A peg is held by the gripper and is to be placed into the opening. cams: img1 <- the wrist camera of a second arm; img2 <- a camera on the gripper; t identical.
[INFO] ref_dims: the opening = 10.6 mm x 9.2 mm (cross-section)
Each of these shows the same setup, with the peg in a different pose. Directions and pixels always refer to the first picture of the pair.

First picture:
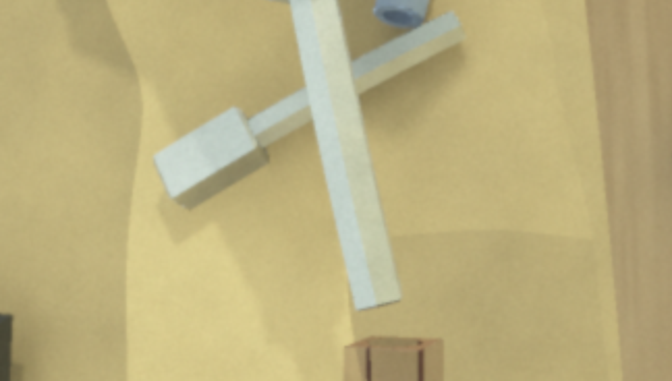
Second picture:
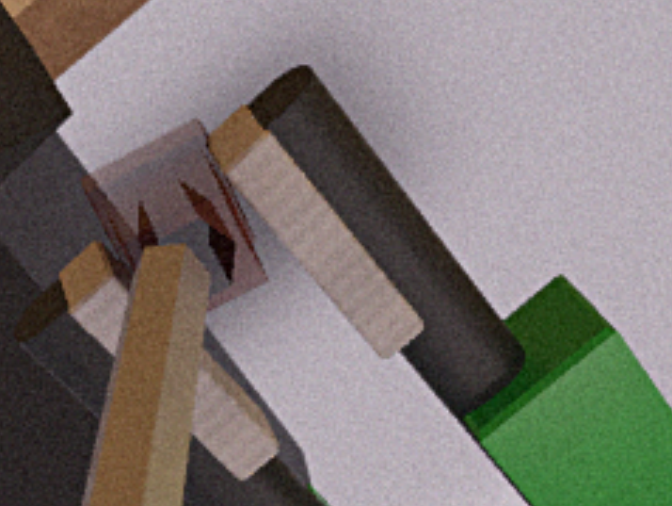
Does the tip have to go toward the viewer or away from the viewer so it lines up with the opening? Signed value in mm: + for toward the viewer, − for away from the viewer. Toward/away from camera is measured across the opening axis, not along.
+3.1
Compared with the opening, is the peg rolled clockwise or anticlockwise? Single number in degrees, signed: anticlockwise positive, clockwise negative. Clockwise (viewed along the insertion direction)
-17
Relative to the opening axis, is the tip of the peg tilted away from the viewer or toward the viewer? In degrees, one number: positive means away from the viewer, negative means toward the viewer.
-6
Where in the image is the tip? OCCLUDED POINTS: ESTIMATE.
(380, 306)
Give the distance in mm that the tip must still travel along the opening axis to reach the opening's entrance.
5.9 mm

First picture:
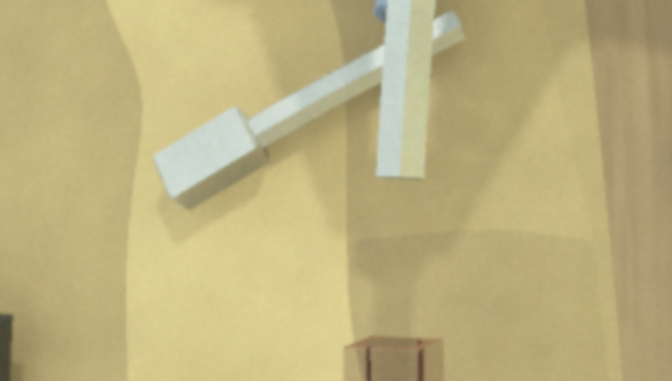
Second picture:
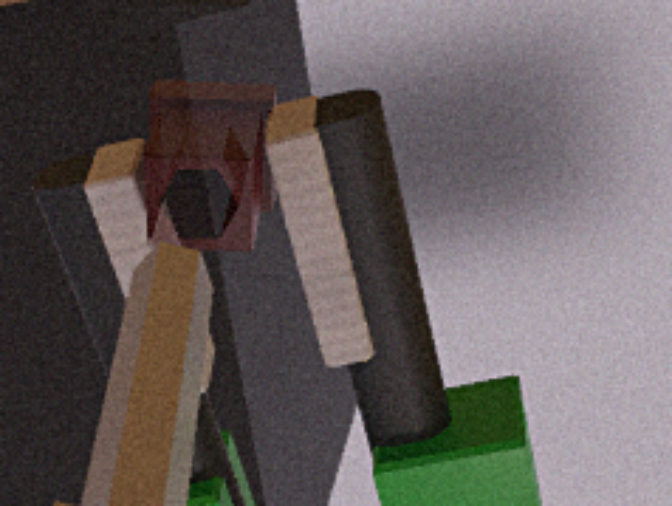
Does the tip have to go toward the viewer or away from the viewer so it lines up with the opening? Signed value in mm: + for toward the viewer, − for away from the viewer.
+2.3
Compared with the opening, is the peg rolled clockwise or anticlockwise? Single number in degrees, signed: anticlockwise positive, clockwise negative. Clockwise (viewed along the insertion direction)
-13
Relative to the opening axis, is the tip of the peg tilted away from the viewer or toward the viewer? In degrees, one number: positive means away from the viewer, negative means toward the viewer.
+1
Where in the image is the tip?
(400, 179)
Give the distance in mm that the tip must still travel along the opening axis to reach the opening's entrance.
27.9 mm

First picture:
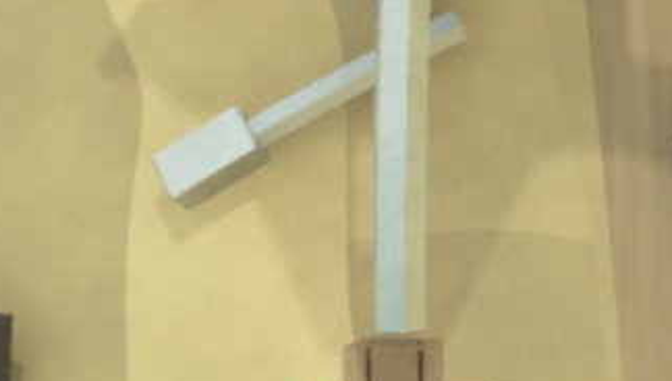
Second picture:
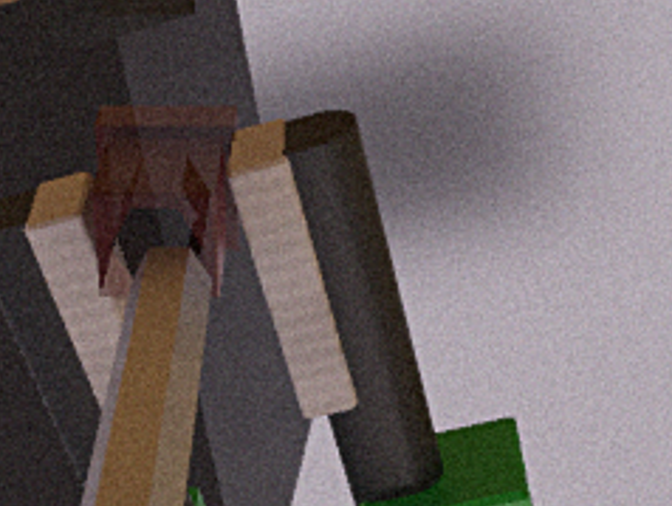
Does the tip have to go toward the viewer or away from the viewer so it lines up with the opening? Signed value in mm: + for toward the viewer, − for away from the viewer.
-3.3
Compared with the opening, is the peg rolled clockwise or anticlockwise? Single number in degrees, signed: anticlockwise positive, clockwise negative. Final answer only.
+1
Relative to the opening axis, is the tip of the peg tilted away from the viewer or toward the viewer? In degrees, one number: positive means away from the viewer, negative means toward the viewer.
0
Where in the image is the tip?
(399, 331)
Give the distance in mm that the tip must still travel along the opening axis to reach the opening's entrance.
2.3 mm

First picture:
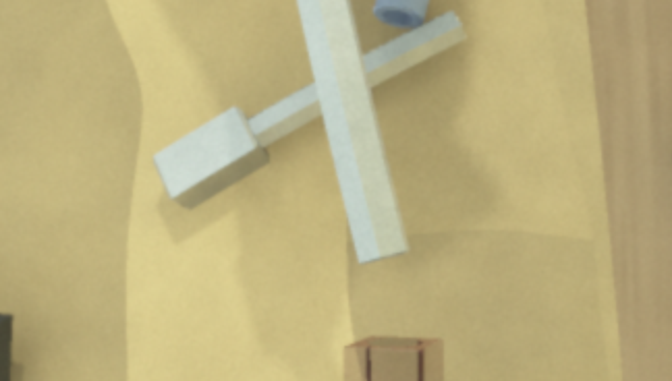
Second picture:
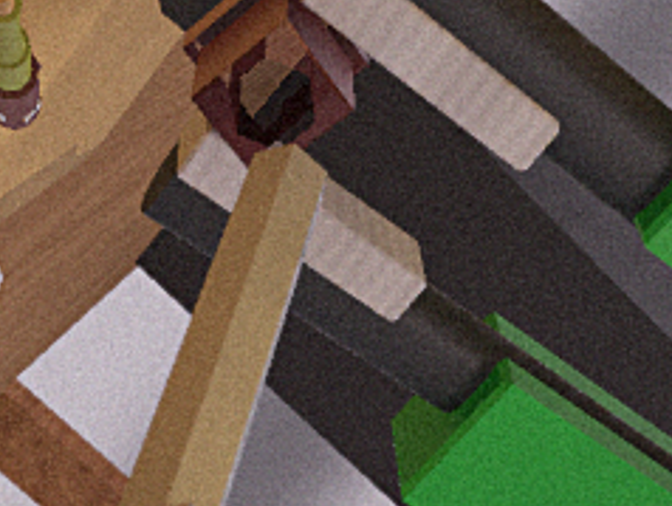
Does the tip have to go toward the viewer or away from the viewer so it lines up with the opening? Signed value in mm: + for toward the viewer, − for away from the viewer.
-3.3
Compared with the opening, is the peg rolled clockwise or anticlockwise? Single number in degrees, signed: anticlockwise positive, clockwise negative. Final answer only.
-19
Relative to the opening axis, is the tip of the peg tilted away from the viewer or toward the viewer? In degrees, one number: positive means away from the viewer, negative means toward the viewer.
-3
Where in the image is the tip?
(385, 258)
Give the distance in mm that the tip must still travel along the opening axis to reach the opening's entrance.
14.6 mm
